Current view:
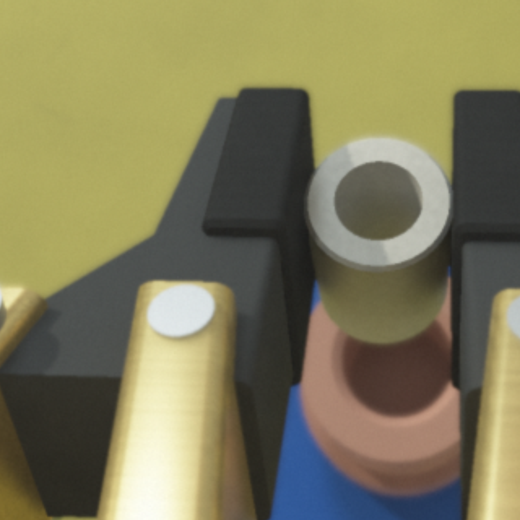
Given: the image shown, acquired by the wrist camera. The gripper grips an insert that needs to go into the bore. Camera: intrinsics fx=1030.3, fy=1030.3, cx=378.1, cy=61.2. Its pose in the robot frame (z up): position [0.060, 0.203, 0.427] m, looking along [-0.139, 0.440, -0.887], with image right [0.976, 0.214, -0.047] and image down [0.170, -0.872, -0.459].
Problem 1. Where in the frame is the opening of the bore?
(397, 357)
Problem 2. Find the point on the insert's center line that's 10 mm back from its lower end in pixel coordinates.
(380, 236)
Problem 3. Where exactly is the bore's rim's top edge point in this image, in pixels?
(396, 301)
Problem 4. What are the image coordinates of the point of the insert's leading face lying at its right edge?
(448, 279)
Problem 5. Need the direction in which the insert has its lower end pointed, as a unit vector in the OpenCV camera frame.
[0.03, 0.58, 0.81]
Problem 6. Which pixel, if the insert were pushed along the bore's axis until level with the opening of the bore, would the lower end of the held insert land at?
(397, 369)
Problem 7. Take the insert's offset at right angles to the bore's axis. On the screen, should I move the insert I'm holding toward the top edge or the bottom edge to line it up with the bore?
top
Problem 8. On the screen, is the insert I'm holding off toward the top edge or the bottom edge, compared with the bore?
bottom
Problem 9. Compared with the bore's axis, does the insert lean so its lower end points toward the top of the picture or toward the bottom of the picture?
Down
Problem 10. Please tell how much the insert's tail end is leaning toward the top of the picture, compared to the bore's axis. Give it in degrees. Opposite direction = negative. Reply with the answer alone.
8
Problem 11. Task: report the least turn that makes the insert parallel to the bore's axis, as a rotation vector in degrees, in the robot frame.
[8, 1, 0]
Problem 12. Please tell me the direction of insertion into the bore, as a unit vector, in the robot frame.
[0.00, 0.00, -1.00]
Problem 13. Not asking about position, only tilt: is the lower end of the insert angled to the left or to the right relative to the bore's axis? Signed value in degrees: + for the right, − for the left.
-1
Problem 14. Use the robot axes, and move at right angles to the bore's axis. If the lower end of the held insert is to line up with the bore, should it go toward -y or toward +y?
+y
